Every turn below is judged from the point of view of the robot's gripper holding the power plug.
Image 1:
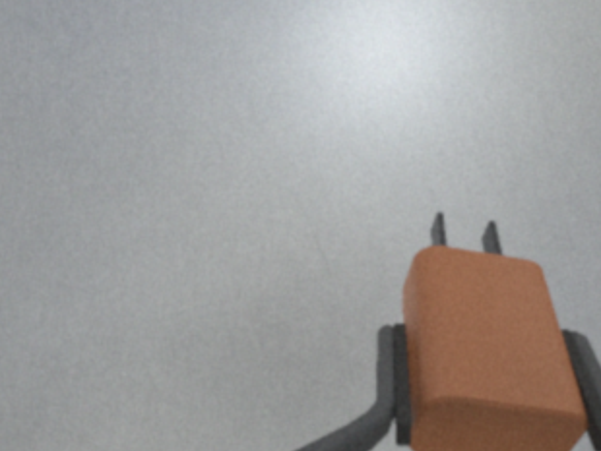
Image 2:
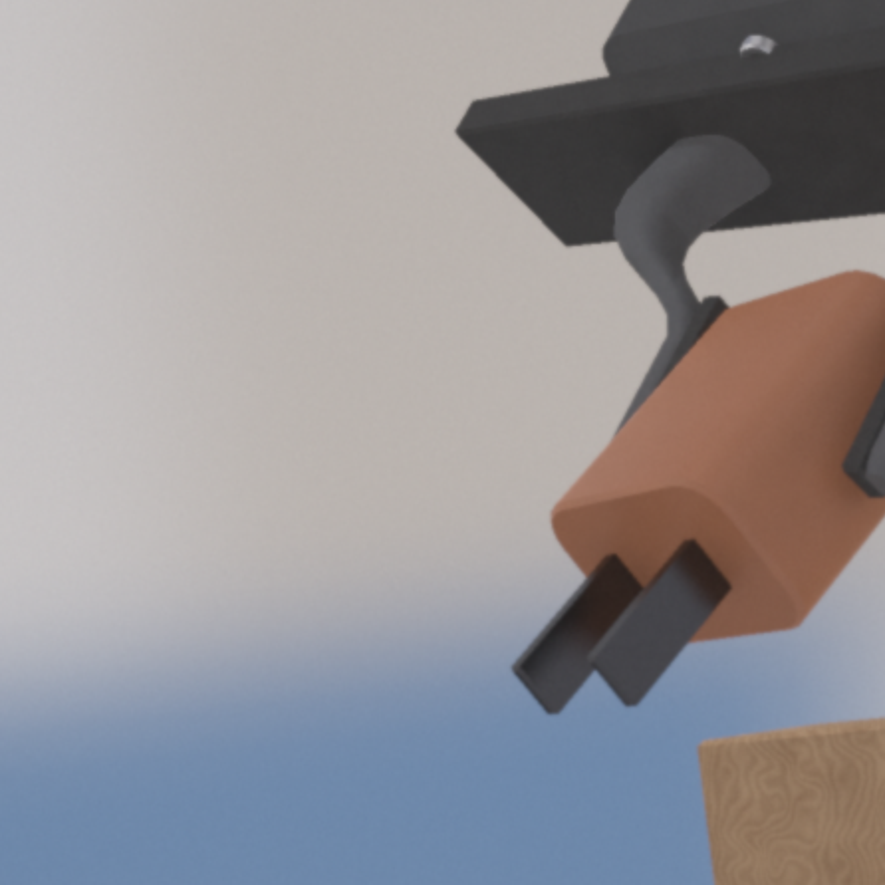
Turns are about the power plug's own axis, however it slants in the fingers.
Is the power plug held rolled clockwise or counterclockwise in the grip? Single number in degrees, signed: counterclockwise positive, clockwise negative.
-10

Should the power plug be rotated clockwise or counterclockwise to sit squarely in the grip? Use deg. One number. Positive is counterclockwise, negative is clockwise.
10
